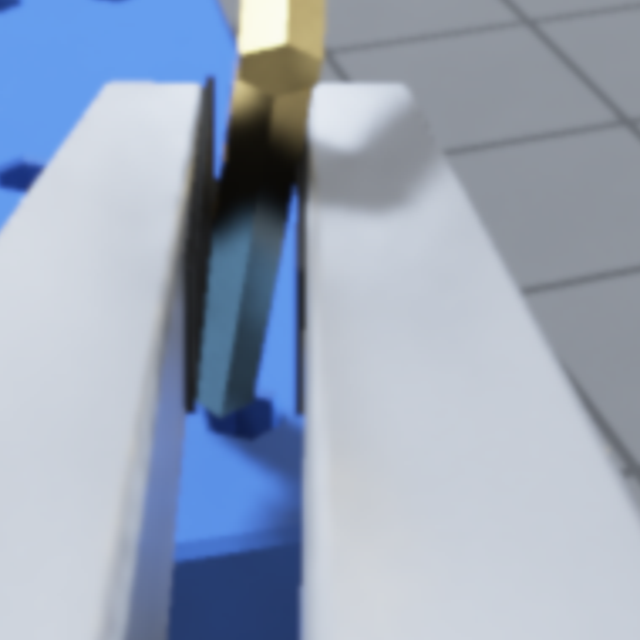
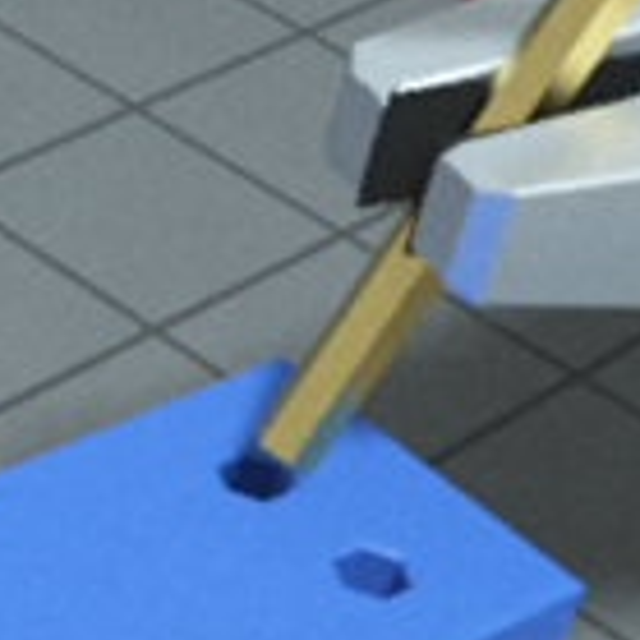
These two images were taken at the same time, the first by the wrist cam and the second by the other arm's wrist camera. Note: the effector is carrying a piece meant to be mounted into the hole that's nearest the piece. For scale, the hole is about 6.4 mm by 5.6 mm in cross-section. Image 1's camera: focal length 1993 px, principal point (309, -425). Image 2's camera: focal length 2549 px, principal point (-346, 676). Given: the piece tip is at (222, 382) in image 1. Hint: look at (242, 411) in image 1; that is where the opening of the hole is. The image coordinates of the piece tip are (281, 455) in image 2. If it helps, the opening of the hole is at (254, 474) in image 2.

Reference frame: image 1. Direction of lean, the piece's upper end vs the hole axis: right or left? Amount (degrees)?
5° right
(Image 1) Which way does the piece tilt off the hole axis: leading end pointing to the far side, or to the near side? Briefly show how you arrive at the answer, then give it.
If it were straight, the piece would be seen about 55° from end-on
It's seen about 26° from end-on
Its upper end leans 55 - 26 = 29° to the near side, so its leading end points to the far side
Answer: Far side
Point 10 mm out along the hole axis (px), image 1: (242, 299)
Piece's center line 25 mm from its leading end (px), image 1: (250, 217)
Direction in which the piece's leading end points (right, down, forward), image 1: [-0.11, 0.74, 0.67]
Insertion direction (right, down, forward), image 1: [0.00, 0.97, 0.22]
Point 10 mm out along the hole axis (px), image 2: (283, 379)
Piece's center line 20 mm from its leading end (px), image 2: (422, 247)
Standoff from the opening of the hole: 3.1 mm
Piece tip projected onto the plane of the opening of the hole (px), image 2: (272, 484)
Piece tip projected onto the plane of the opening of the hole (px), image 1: (222, 417)
